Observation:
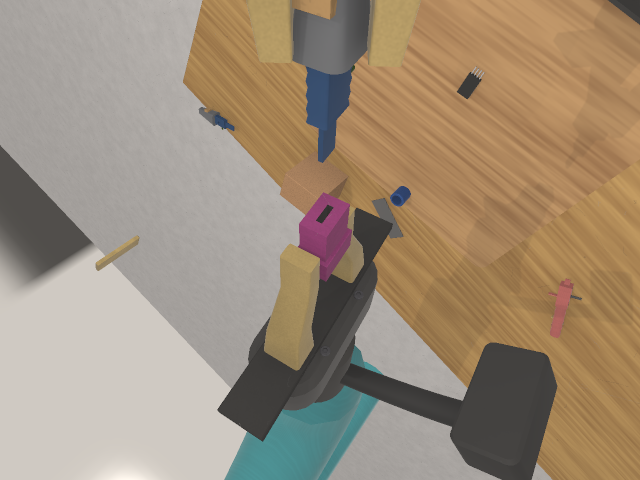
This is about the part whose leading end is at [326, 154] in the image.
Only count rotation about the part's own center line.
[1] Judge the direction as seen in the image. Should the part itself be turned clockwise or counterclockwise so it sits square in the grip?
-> Counterclockwise

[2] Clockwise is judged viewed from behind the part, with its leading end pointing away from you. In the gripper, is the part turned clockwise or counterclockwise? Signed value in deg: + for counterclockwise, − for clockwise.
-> -28

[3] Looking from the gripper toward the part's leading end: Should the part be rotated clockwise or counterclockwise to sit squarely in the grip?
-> Counterclockwise

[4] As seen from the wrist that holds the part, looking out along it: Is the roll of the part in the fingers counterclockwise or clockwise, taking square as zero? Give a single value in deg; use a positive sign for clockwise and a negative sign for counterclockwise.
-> 28
